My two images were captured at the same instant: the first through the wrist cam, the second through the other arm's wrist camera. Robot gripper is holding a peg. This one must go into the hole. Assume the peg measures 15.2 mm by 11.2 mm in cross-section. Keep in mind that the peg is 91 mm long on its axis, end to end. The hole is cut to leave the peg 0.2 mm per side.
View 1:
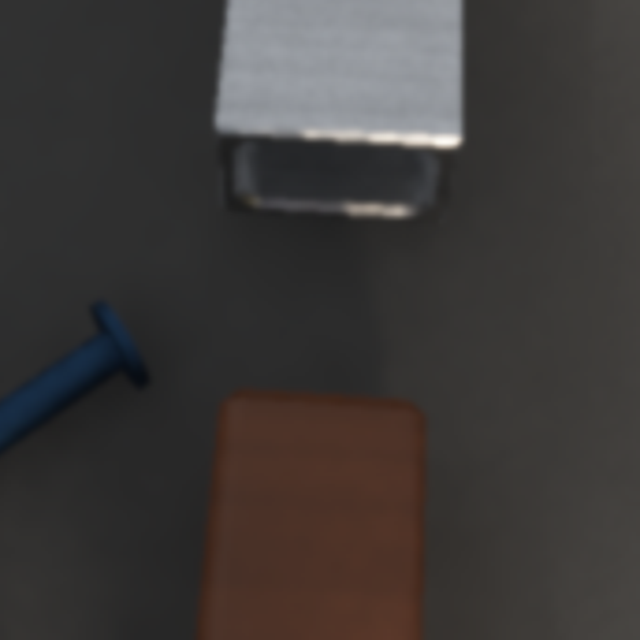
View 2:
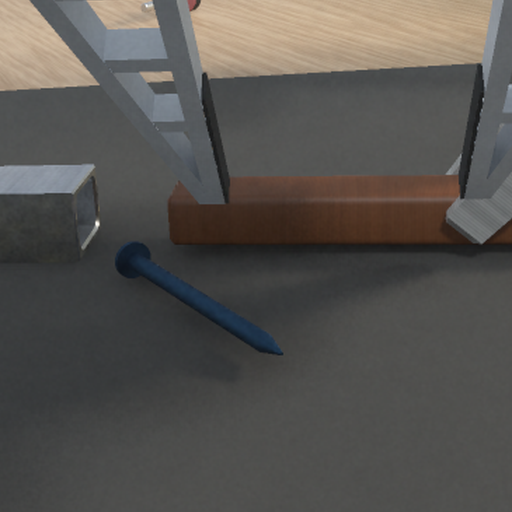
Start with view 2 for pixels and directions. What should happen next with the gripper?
It's lined up and straight, so push it straight in.
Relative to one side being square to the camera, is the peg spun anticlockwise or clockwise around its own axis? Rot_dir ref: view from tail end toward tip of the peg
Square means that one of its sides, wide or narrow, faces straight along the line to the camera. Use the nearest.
anticlockwise
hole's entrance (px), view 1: [335, 179]
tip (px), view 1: [322, 414]
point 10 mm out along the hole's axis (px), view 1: [328, 298]
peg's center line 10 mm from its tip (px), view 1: [314, 559]
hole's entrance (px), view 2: [88, 211]
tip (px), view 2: [174, 210]
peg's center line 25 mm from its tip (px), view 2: [290, 209]
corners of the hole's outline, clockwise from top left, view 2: [94, 175], [99, 224], [81, 250], [75, 198]
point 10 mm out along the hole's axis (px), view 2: [133, 211]
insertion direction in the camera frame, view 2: [-0.99, 0.01, 0.10]
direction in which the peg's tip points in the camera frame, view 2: [-0.99, 0.01, 0.10]
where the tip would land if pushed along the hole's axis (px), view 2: [88, 211]
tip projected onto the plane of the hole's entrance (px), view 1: [335, 178]
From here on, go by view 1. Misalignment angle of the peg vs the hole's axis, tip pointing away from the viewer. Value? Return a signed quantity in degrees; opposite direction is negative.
0
